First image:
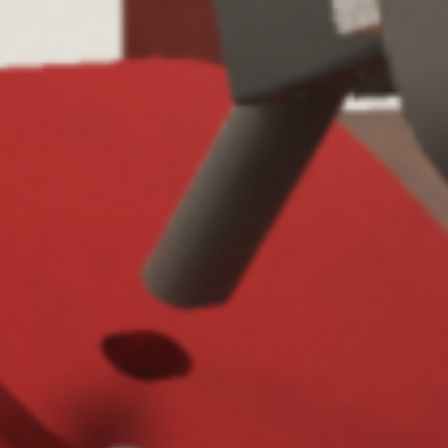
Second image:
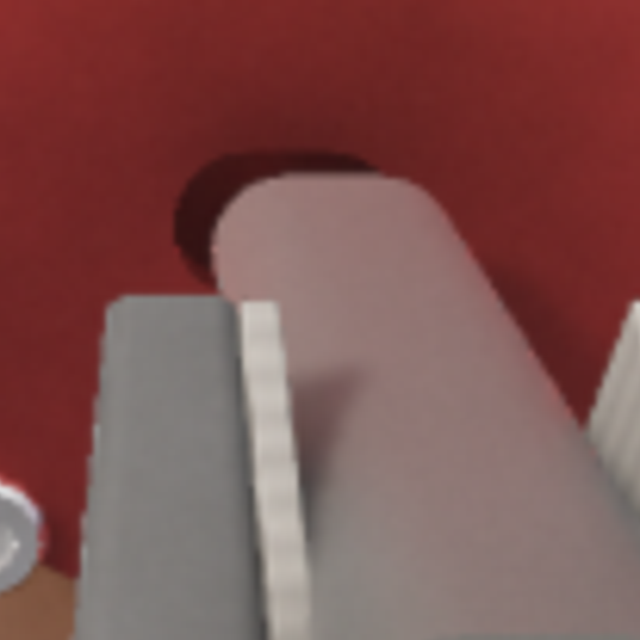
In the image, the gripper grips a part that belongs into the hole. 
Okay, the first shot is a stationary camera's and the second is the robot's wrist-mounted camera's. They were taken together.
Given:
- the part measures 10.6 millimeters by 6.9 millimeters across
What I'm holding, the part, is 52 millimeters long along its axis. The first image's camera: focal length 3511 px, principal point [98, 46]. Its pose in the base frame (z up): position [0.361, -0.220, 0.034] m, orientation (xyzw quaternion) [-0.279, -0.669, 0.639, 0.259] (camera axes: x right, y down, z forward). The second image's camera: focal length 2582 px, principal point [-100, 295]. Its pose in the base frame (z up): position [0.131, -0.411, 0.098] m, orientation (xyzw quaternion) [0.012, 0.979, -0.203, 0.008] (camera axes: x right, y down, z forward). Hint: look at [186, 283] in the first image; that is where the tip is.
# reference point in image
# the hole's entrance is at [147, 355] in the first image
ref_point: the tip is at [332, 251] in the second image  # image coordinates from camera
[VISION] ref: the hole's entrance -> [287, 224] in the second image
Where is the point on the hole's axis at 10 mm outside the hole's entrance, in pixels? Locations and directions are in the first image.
[188, 281]
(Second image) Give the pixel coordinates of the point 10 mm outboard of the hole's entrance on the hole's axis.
[314, 271]
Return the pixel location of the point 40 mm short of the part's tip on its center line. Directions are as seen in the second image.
[478, 587]
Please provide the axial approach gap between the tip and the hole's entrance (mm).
8.9 mm
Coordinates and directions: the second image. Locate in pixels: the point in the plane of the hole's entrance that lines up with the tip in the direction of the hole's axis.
[307, 210]
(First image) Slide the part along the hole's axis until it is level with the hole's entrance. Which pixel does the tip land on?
[150, 349]
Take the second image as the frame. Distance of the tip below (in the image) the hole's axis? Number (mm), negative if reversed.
-0.7
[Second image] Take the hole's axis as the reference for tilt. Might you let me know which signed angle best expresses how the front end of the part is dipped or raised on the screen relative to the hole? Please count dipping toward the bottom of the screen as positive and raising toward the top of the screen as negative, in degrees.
-2°
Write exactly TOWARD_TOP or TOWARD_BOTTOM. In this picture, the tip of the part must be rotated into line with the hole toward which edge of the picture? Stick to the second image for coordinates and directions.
TOWARD_BOTTOM
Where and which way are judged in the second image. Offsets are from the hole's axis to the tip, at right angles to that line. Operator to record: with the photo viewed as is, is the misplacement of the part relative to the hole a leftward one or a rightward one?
Rightward
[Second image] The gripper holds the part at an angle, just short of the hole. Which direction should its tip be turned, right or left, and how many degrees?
Left, 2 degrees
